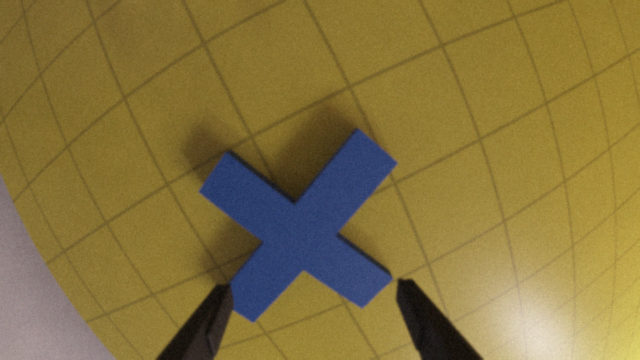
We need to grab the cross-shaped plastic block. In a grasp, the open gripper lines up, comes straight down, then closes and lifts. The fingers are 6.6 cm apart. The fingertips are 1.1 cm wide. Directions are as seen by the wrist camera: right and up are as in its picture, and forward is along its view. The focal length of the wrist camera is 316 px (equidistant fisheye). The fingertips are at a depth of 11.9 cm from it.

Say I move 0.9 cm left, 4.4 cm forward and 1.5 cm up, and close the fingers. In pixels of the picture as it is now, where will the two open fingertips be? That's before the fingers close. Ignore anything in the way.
[238, 237] and [362, 234]

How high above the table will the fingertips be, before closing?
0.6 cm

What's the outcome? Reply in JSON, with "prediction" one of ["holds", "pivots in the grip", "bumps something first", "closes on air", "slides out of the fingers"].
{"prediction": "holds"}
